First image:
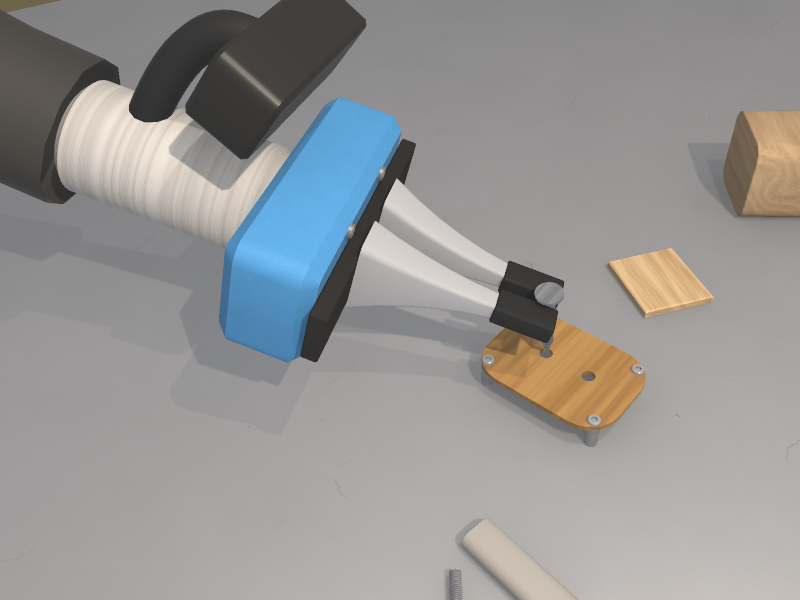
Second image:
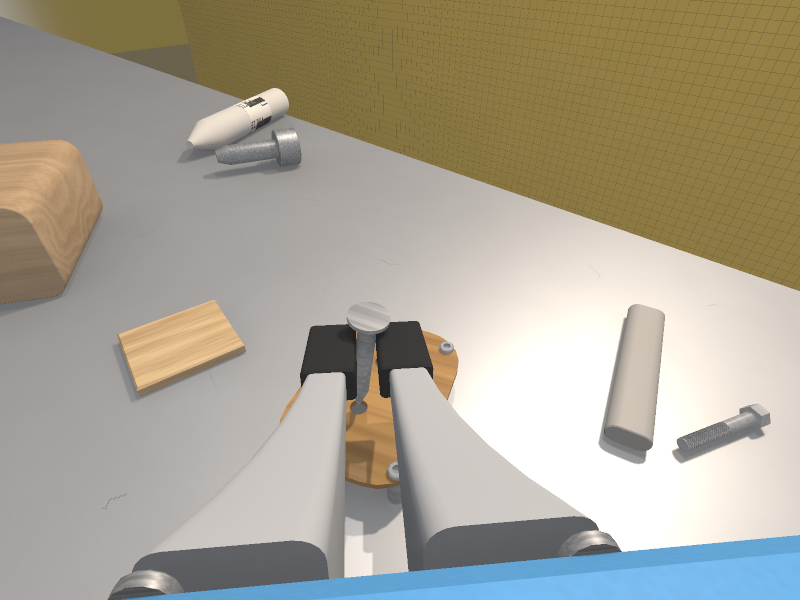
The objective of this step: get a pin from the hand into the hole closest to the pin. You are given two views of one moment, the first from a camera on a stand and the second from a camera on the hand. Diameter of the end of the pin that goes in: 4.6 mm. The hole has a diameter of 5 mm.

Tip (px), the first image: x=546, y=351
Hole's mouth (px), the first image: x=546, y=353
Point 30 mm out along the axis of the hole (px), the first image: x=552, y=294
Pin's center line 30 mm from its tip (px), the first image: x=549, y=298
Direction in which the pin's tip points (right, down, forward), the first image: [0.11, 0.66, 0.75]
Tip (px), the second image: x=358, y=404
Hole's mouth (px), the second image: x=358, y=407
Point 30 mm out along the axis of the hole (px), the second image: x=353, y=327
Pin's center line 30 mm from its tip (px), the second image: x=367, y=325
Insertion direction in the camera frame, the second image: [-0.02, 0.78, 0.63]
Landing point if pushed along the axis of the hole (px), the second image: x=358, y=406
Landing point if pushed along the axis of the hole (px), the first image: x=546, y=353
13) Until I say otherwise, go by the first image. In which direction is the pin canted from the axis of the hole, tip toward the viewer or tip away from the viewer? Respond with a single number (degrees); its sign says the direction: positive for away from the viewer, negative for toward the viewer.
6
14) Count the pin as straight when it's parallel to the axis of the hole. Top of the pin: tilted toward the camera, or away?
Toward
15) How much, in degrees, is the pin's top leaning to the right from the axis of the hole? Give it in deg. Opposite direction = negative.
-2
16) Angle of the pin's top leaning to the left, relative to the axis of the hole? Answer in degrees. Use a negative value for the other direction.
2
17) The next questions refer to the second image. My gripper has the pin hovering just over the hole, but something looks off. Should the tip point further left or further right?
Further right.
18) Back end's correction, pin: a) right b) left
b
